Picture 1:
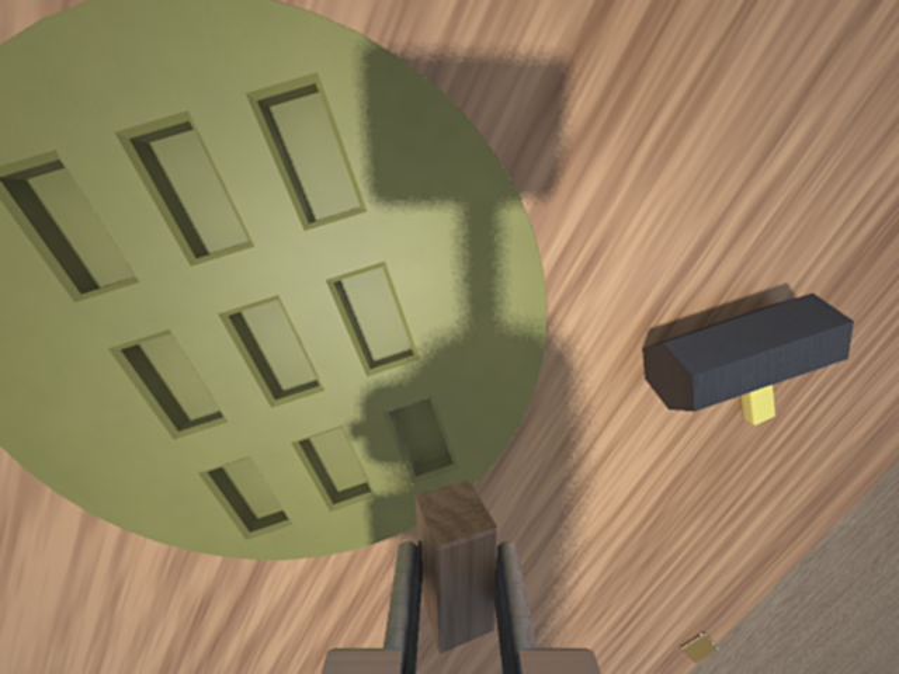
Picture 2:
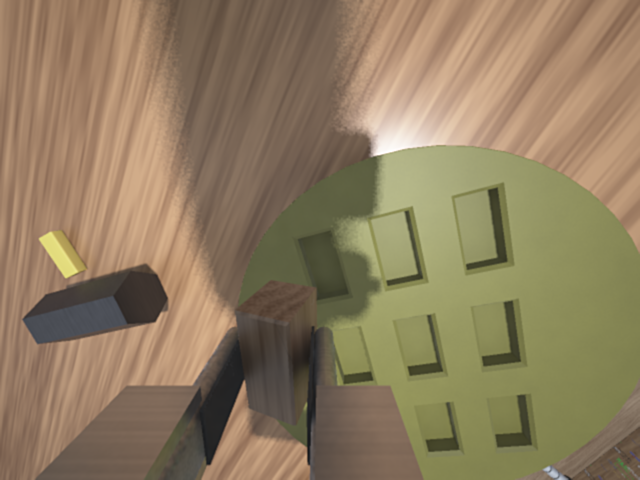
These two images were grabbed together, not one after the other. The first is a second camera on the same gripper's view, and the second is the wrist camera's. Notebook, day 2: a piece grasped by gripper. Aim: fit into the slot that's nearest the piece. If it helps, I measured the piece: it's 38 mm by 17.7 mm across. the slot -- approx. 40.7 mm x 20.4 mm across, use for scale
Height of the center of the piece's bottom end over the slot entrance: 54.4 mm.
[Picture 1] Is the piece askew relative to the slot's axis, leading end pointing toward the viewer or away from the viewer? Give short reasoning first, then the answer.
Leading end at (443, 533)
20 mm back along its center line: (466, 589)
If it were straight, that would be at (451, 596)
The difference has a component of 2.2 px toward the viewer
At about 2.47 px/mm, that's 2.2 / 2.47 = 0.9 mm
Its tail end leans asin(0.9 / 20) = 3° that way, so its leading end points away from the viewer
Answer: Away

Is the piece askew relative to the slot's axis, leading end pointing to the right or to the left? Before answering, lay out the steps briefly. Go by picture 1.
Leading end at (443, 533)
20 mm back along its center line: (466, 589)
If it were straight, that would be at (451, 596)
The difference has a component of 15.8 px to the right
At about 3.63 px/mm, that's 15.8 / 3.63 = 4.4 mm
Its tail end leans asin(4.4 / 20) = 13° that way, so its leading end points to the left
Answer: Left

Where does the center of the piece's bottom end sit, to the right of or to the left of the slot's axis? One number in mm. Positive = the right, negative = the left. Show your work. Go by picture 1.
Leading end at (443, 533), slot at (422, 441)
Gap along the axis ≈ 54.4 mm
Pushed straight in, it lands at (429, 435)
Its miss has a component of 7.9 px to the right
Scale that way ≈ 2.09 px/mm
Offset = 7.9 / 2.09 = 3.8 mm
Answer: 3.8

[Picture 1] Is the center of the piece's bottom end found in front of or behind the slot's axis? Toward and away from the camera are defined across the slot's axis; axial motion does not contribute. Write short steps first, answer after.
Picture 1: leading end at (443, 533), slot at (422, 441)
Picture 2: leading end at (296, 327), slot at (323, 268)
Let g be the gap along the axis, d the offset away from picture 1's camera, and s the offset to the right in picture 1
s ≈ 3.8 mm
In picture 1 it looks 29.7 mm out along the axis: 0.6 g + 0.8 d - 0.01 s = 29.7
In picture 2 it looks 24.5 mm out along the axis: 0.38 g - 0.86 d + 0.35 s = 24.5
Solving: g = 53.8 mm, d = -3.2 mm
Answer: In front

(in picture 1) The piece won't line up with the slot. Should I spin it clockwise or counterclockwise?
Spin it 16° counterclockwise.
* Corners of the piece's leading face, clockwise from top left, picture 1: (416, 494), (465, 480), (465, 567), (421, 583)
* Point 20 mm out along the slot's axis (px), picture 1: (425, 470)
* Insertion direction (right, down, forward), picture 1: [-0.14, -0.33, 0.93]
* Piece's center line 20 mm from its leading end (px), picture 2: (267, 368)
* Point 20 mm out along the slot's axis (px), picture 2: (318, 282)
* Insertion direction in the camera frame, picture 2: [0.14, -0.25, 0.96]
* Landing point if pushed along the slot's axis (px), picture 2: (317, 273)
